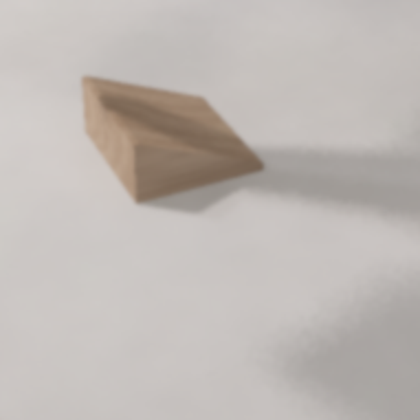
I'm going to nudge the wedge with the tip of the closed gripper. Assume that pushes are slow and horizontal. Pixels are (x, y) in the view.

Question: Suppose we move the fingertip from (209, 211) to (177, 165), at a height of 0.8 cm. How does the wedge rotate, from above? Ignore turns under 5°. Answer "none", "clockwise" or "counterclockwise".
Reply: none
